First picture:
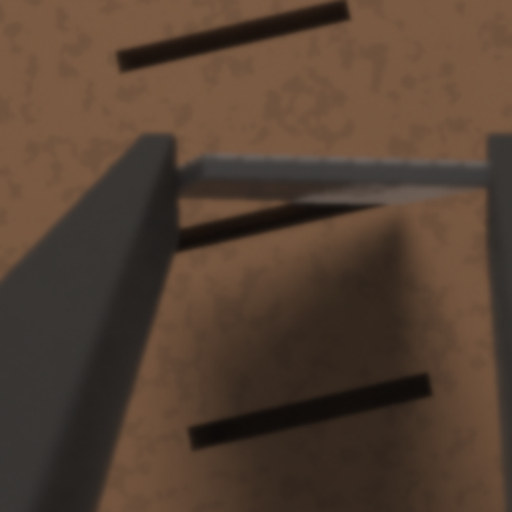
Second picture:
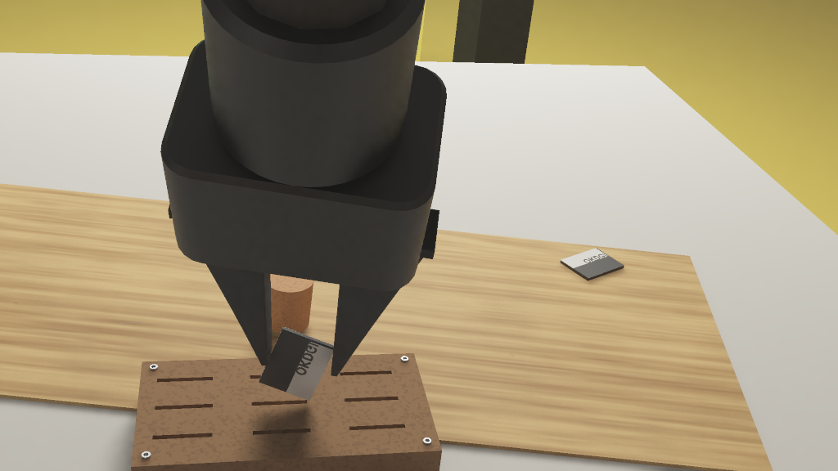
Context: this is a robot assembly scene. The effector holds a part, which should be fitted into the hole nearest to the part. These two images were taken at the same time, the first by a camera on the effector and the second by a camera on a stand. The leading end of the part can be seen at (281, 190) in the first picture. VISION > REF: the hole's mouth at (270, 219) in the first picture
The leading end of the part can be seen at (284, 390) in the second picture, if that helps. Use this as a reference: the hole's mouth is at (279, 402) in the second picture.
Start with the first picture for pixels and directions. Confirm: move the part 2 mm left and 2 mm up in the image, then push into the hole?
No. That move goes the wrong way. Tilt the part's tail end 18 degrees left and 2 degrees up in the image, pivoting on its leading end. Roll it 13 degrees counterclockwise, as seen from its tail end. Move the part 2 mm left and 2 mm down in the image. Then guide it straight in.

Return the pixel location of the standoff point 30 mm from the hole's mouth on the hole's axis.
(220, 193)

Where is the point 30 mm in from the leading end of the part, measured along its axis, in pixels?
(345, 172)

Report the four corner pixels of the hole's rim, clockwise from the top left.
(150, 234), (386, 180), (391, 204), (154, 259)

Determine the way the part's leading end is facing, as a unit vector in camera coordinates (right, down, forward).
[-0.25, 0.17, 0.95]

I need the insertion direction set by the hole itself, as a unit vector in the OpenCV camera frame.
[0.06, 0.21, 0.98]

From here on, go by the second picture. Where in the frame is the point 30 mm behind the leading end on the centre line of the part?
(307, 340)

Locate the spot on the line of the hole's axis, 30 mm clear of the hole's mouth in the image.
(281, 347)

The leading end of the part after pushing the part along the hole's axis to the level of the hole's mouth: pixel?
(284, 399)

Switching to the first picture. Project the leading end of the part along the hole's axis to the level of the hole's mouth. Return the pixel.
(288, 195)
